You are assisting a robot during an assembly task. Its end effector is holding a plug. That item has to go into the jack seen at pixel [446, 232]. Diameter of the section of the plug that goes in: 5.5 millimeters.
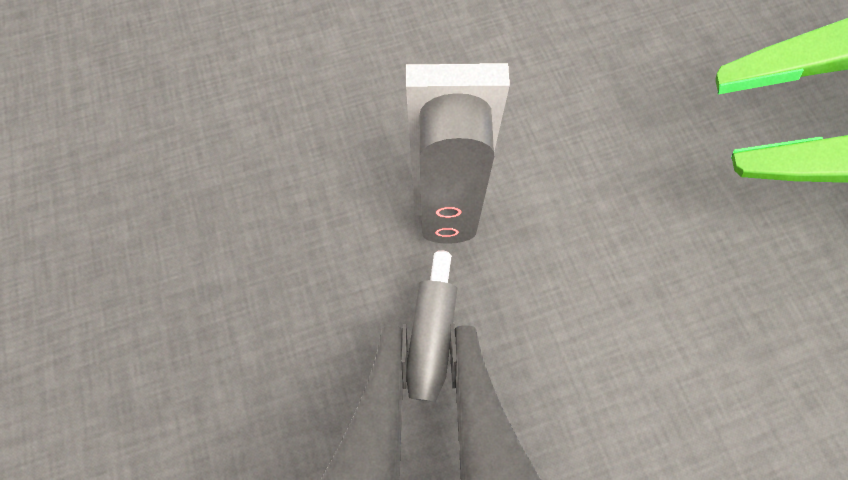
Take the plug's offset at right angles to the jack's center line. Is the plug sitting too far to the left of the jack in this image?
Yes
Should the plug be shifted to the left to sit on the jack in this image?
No
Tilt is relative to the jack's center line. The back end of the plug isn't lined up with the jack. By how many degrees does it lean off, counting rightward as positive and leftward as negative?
-9°
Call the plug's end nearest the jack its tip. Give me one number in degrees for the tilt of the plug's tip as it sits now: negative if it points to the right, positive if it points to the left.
-9°
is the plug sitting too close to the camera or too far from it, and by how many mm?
too close to the camera, 7 mm
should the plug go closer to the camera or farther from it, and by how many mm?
farther from the camera, 7 mm
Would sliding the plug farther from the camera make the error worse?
No
